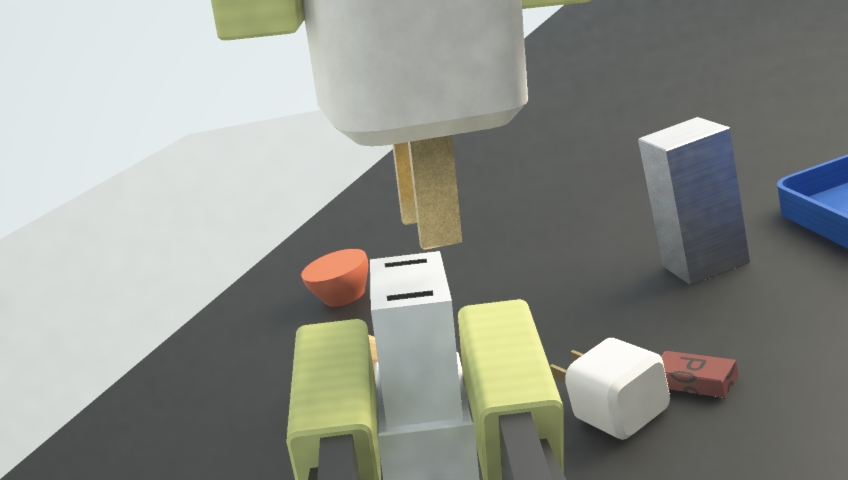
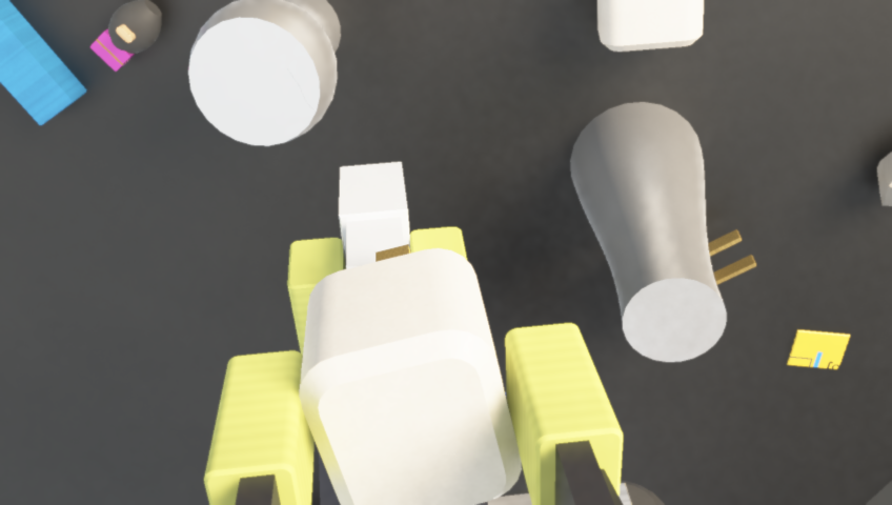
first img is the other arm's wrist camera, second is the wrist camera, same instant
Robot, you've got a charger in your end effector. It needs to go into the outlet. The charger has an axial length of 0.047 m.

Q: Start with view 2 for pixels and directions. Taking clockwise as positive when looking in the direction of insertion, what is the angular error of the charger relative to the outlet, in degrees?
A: -10°
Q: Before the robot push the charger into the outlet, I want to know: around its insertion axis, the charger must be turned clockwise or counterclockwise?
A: Clockwise
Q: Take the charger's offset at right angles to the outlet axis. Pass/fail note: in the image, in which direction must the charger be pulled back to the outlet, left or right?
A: Left
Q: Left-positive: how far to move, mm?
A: 4 mm
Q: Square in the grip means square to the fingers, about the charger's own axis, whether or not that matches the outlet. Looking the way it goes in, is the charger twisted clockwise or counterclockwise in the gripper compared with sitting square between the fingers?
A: It's twisted counterclockwise in the gripper.
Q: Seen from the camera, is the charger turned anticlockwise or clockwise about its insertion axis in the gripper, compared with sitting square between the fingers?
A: Anticlockwise
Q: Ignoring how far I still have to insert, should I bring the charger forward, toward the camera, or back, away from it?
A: I should bring it back.
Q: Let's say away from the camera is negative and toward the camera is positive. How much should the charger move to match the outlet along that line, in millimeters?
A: -8 mm
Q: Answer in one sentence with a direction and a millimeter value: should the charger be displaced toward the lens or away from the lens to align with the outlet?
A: It should be displaced 8 mm away from the lens.
